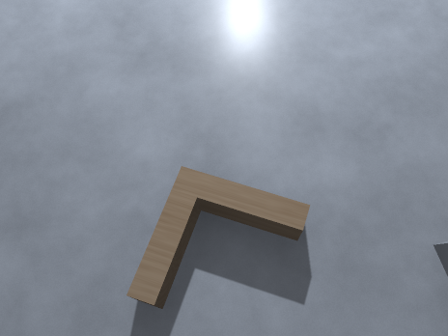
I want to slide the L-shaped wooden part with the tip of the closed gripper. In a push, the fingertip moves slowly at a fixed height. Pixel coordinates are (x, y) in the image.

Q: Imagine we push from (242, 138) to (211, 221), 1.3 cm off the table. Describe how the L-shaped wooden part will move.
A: It slides along with almost no turn.

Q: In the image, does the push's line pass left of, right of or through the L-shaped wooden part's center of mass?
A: Through it

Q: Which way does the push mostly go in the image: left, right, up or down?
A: down
